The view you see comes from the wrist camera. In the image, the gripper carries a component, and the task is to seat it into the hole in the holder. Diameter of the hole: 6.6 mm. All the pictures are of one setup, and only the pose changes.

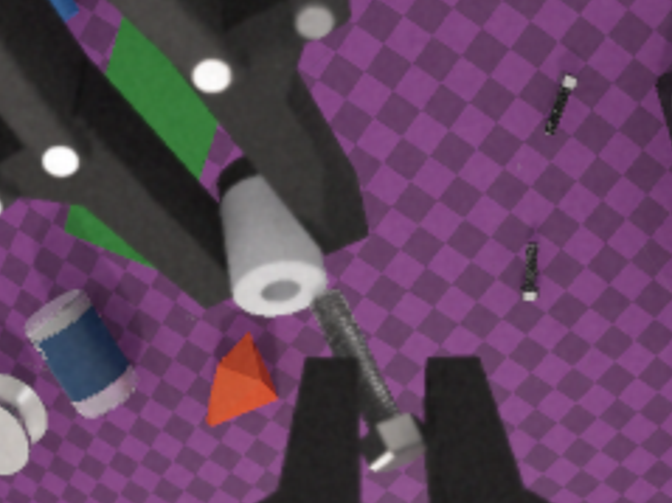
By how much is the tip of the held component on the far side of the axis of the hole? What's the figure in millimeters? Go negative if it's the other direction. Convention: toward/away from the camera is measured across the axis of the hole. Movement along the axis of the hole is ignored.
4
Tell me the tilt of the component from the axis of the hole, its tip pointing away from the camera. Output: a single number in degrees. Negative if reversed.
-6
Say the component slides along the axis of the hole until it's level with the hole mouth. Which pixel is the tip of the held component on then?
[324, 294]
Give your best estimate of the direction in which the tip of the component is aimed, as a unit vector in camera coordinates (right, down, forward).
[-0.41, -0.83, 0.38]
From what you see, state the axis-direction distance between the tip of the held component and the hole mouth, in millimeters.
1 mm

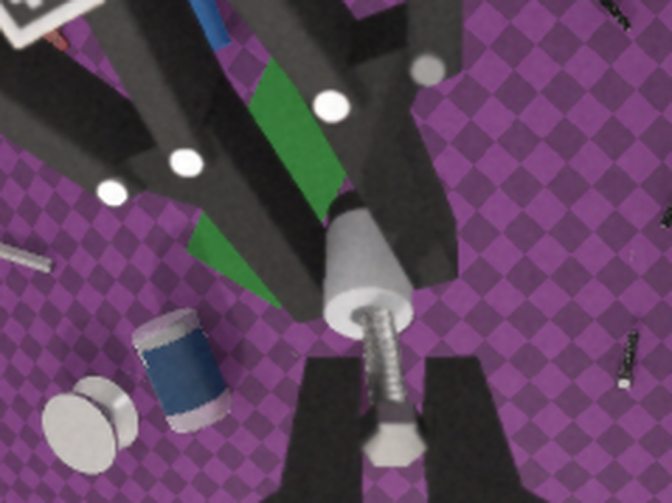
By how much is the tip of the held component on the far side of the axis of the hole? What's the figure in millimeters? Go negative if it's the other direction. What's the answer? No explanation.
0
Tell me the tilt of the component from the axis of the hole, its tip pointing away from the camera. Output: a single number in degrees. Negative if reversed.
15
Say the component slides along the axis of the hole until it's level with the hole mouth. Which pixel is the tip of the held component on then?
[377, 315]
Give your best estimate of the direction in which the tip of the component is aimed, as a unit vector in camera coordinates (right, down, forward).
[-0.07, -0.63, 0.77]
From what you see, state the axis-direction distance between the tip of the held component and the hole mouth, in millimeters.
1 mm

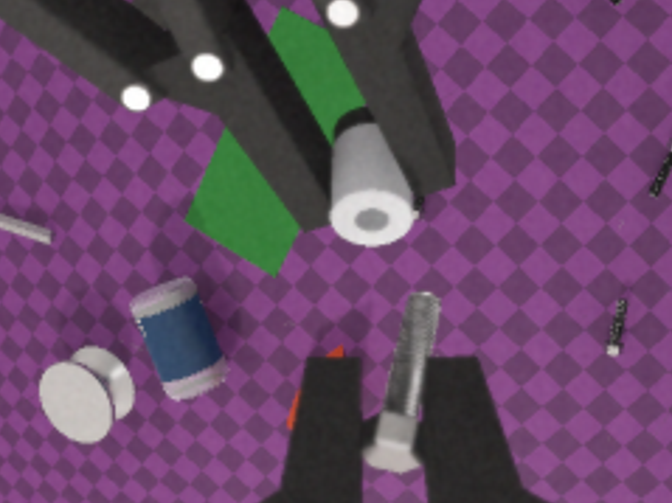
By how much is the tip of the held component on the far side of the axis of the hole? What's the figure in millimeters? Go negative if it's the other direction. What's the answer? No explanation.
-2
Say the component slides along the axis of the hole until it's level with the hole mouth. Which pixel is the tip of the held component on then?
[418, 210]
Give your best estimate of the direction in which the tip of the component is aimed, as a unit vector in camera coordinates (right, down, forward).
[0.21, -0.80, 0.56]
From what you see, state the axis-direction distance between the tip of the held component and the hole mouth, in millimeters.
21 mm

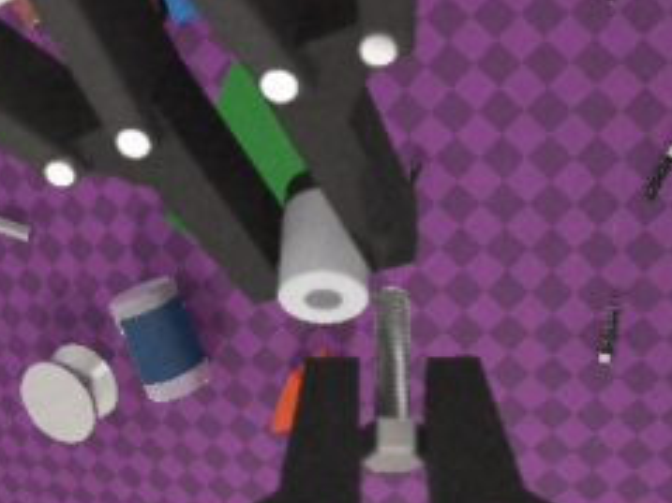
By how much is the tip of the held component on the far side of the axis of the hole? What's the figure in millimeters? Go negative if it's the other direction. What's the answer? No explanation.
-2
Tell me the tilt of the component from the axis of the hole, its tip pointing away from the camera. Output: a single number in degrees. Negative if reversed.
-2
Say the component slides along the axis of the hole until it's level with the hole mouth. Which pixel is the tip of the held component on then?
[391, 293]
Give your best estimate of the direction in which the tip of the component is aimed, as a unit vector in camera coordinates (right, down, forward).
[0.01, -0.85, 0.52]
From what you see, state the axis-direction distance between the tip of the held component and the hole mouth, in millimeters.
0 mm

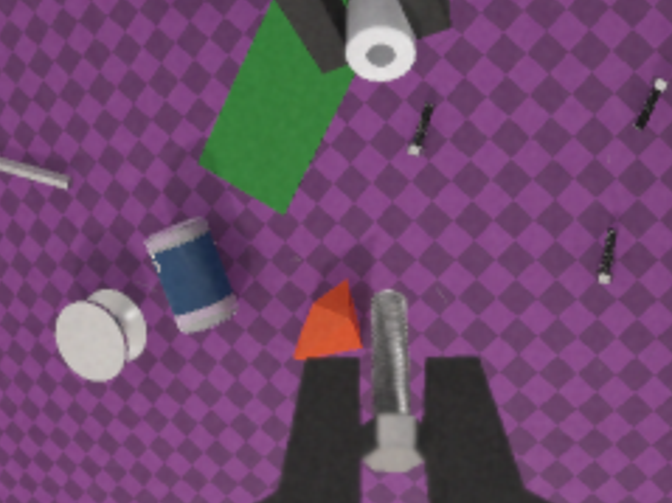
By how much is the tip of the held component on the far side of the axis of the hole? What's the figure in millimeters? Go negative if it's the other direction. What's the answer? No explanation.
0
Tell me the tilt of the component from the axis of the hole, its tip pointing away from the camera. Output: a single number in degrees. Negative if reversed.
0
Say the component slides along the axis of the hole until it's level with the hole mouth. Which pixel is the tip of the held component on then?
[381, 55]
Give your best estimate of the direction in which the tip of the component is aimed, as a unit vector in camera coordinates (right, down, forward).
[-0.01, -0.81, 0.59]
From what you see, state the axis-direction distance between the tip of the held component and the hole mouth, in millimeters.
67 mm

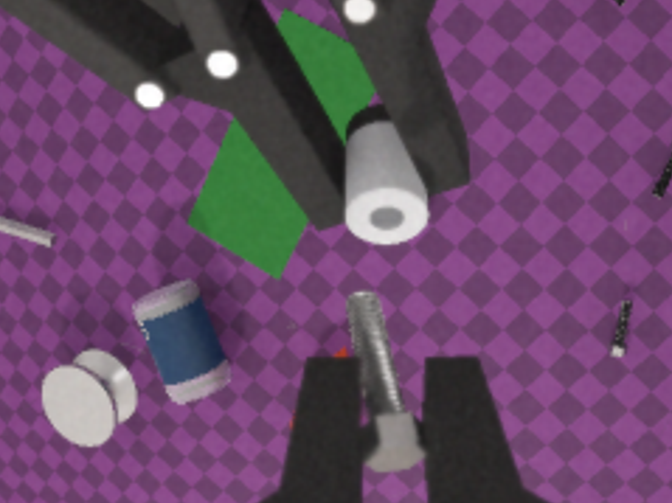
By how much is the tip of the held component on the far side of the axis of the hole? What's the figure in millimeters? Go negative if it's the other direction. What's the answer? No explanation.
-2
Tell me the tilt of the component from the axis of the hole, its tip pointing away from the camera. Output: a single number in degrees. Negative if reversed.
0
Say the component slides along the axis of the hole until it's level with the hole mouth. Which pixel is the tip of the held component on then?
[361, 212]
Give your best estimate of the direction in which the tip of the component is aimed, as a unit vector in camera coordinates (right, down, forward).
[-0.17, -0.80, 0.57]
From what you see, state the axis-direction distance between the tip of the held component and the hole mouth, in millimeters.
20 mm

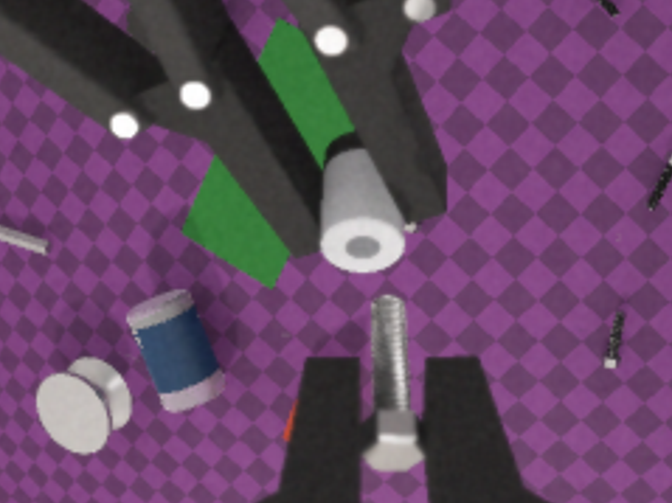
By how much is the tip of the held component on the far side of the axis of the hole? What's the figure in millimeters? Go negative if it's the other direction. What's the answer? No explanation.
-3
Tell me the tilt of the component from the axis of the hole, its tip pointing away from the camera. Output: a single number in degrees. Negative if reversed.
5
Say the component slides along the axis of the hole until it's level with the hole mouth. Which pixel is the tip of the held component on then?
[386, 236]
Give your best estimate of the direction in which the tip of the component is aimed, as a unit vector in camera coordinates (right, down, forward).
[-0.01, -0.75, 0.66]
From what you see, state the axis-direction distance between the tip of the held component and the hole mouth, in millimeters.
16 mm

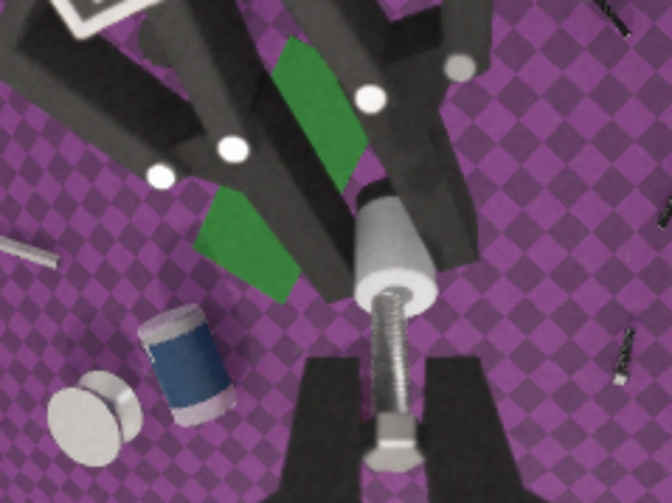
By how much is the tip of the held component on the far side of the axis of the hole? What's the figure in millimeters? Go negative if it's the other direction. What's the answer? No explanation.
-12
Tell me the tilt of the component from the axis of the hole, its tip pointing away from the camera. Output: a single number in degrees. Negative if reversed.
1
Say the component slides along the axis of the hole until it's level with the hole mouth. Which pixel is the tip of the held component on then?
[386, 255]
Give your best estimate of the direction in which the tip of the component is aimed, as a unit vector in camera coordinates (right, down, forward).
[-0.01, -0.80, 0.60]
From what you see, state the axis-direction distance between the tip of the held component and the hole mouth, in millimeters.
10 mm
